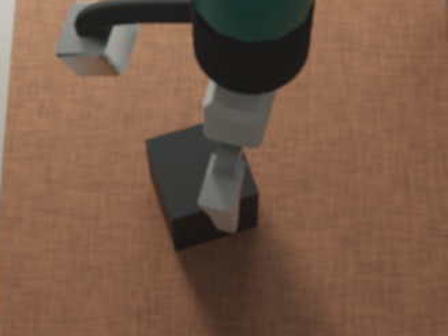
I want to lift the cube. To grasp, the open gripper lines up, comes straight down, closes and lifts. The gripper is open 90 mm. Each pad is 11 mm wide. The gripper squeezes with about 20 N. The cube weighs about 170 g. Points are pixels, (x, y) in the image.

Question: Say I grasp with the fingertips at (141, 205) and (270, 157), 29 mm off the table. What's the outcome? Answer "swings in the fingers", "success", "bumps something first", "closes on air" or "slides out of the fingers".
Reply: success
